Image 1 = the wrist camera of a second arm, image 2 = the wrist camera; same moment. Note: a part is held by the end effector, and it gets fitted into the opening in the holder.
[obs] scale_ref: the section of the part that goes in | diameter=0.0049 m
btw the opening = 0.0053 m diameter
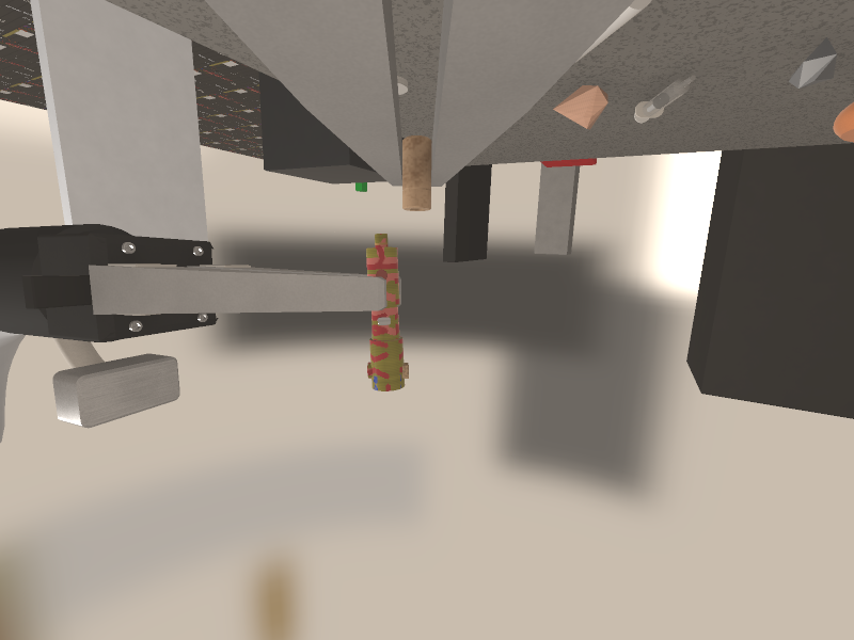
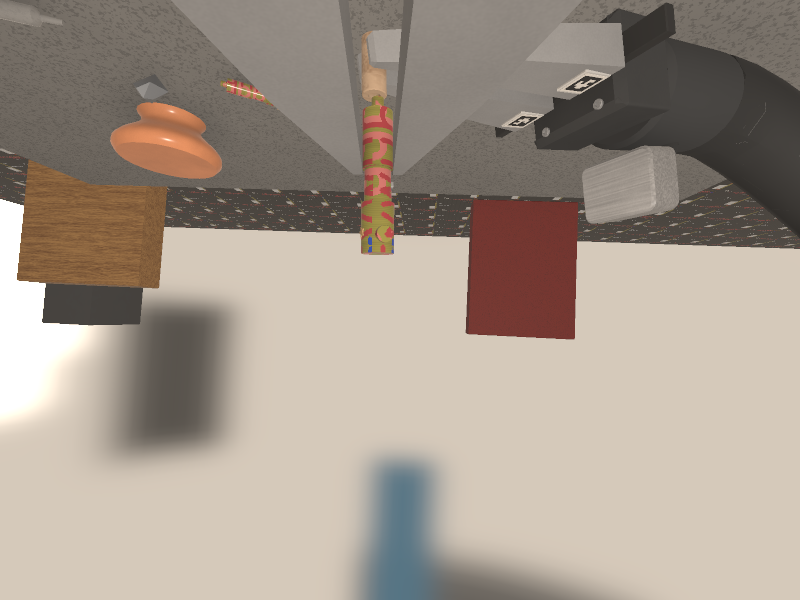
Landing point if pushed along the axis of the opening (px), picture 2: (377, 76)
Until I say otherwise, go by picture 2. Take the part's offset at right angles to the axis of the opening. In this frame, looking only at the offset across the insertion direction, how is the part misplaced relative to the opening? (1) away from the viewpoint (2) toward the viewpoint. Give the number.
2
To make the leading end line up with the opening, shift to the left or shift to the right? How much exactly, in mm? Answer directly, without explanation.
1.4 mm left
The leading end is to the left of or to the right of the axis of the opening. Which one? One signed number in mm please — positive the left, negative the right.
-1.4
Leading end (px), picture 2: (377, 98)
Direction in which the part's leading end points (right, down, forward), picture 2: [0.00, -1.00, -0.04]
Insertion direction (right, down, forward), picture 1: [0.01, -0.99, -0.13]
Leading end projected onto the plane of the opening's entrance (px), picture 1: (380, 210)
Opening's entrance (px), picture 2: (374, 96)
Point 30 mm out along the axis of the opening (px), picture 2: (375, 168)
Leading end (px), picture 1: (381, 234)
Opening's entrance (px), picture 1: (416, 209)
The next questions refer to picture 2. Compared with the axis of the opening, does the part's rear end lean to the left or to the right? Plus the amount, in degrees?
1° left
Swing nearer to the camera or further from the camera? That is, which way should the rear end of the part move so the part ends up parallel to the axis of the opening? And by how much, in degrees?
2° nearer
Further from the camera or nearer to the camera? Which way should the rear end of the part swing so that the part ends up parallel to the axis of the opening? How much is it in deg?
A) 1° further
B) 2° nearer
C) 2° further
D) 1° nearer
B
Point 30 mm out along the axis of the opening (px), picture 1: (416, 292)
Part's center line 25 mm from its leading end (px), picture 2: (377, 165)
